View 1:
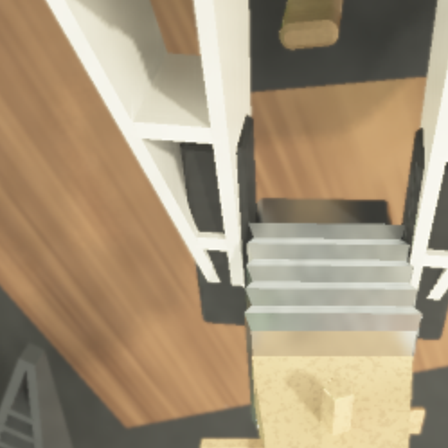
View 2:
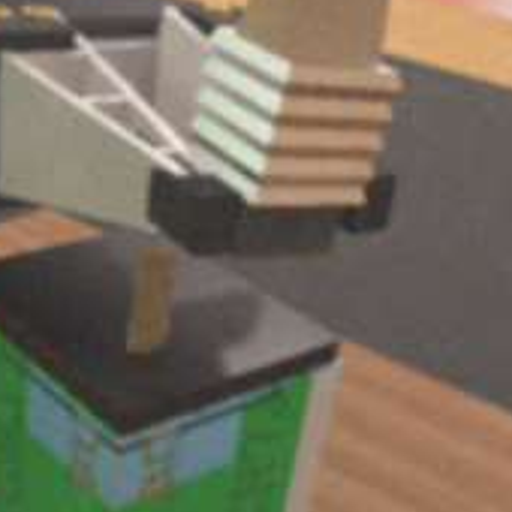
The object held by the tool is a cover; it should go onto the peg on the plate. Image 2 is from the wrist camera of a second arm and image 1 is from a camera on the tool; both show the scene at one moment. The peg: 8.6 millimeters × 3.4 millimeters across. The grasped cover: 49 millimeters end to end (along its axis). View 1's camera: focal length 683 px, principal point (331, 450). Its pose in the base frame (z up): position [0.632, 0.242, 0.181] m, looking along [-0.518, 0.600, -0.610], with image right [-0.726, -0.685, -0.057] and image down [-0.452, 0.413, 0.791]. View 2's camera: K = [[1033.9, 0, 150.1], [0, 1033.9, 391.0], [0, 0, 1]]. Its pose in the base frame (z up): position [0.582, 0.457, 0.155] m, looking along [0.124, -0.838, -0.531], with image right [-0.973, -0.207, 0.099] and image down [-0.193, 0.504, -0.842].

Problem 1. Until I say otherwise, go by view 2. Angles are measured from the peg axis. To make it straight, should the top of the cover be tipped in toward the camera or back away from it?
It should be tipped 3 degrees in toward the camera.

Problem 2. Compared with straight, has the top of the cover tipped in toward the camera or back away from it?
It has tipped 3 degrees back away from the camera.

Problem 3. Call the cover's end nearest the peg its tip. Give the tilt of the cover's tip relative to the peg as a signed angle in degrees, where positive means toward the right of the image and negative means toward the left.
-6°

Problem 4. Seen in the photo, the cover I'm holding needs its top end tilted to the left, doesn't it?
Yes

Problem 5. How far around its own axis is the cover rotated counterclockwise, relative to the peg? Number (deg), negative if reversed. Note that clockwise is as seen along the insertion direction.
-9

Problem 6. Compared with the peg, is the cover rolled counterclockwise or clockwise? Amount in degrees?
Clockwise, 9°

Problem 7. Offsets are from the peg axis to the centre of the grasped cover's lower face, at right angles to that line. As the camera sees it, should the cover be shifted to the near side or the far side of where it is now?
the far side

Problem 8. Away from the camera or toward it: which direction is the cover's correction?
Away from the camera.

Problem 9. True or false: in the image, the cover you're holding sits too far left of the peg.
False

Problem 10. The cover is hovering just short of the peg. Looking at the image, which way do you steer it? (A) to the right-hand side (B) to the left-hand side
B
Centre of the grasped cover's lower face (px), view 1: (322, 239)
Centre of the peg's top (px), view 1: (308, 36)
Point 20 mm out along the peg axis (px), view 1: (296, 103)
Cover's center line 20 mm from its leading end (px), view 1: (327, 326)
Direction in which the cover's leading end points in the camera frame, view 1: [-0.05, -0.80, 0.59]
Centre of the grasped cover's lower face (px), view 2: (256, 238)
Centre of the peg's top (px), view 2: (157, 250)
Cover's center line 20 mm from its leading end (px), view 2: (288, 121)
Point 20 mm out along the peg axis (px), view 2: (169, 147)
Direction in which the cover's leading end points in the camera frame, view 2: [-0.20, 0.85, 0.49]
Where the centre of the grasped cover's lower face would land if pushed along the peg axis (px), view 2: (245, 306)
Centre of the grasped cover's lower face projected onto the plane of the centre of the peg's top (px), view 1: (327, 195)

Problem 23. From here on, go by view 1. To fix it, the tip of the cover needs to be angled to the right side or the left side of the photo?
It needs to be angled to the right side.

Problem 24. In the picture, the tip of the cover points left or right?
left

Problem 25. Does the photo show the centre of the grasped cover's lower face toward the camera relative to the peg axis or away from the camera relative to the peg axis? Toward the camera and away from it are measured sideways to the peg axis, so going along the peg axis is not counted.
Away
